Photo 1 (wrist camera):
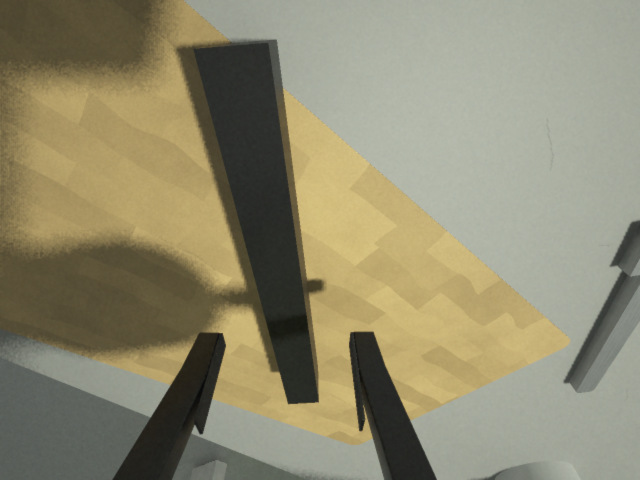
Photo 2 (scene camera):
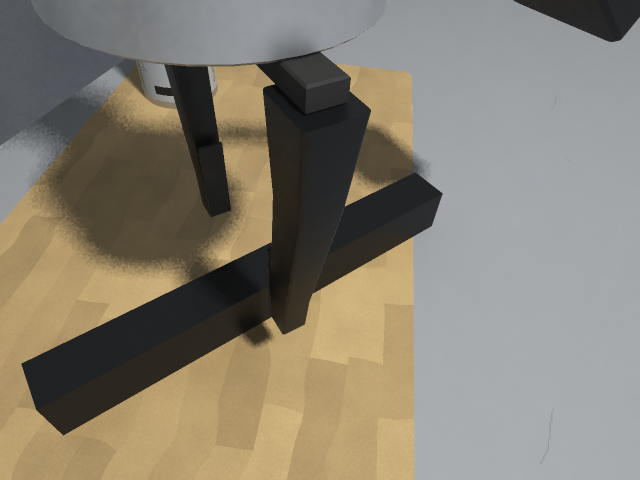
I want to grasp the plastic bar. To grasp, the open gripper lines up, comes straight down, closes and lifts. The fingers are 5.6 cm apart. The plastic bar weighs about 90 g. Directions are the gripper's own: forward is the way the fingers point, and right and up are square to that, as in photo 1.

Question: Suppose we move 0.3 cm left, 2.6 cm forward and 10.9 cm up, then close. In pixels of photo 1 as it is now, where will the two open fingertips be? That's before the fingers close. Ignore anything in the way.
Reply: (176, 44) and (360, 48)

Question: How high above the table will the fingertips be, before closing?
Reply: 1.2 cm

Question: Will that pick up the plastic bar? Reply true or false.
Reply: true

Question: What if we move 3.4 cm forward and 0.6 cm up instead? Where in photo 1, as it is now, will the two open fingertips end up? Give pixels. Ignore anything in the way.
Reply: (237, 276) and (343, 276)

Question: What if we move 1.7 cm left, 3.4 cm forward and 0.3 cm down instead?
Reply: (209, 289) and (312, 289)

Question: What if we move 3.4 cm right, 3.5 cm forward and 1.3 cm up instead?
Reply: (302, 265) and (409, 265)
